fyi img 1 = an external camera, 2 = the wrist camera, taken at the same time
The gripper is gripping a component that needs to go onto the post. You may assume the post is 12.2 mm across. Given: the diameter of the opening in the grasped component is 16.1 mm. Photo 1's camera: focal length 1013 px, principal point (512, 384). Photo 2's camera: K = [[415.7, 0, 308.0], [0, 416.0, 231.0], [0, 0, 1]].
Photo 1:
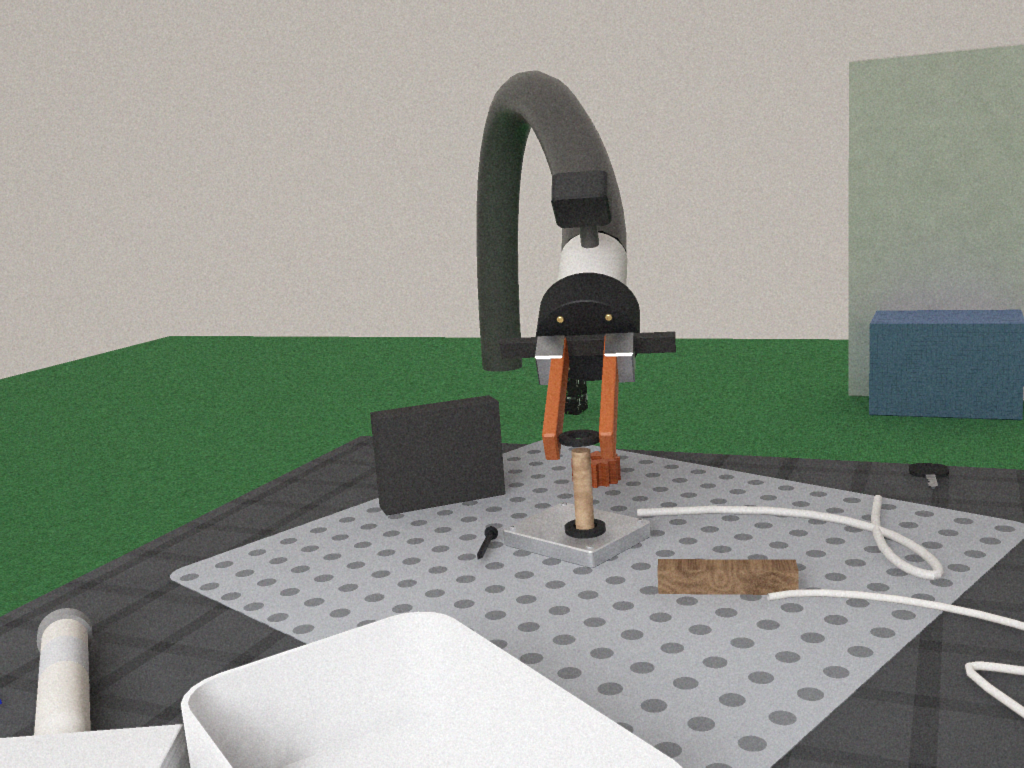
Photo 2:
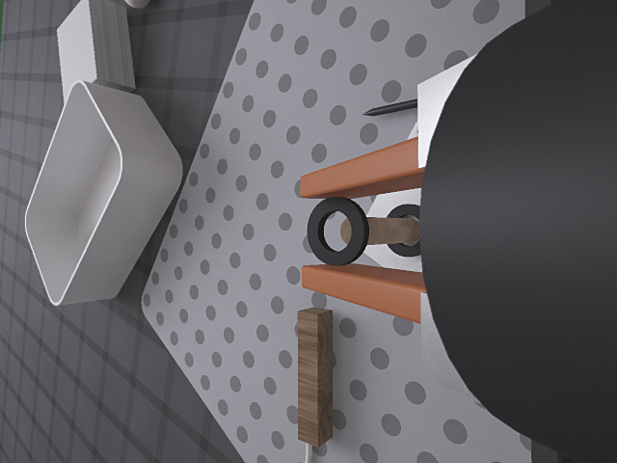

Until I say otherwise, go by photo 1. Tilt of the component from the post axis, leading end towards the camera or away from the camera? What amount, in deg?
0°
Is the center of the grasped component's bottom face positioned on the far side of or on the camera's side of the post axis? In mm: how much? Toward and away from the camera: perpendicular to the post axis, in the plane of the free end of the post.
1.8 mm to the camera's side
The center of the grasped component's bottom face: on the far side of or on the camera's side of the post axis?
camera's side
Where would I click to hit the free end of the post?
(580, 450)
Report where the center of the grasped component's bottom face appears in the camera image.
(579, 441)
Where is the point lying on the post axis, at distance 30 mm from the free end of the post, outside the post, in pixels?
(578, 405)
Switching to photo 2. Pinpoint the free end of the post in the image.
(352, 231)
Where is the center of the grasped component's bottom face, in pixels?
(340, 231)
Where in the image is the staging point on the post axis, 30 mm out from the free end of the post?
(306, 231)
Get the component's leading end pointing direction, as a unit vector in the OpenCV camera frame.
[0.62, -0.01, 0.79]
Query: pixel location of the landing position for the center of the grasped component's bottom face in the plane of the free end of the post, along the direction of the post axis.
(348, 231)
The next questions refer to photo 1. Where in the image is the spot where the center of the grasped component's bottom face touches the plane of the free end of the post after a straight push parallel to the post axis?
(580, 451)
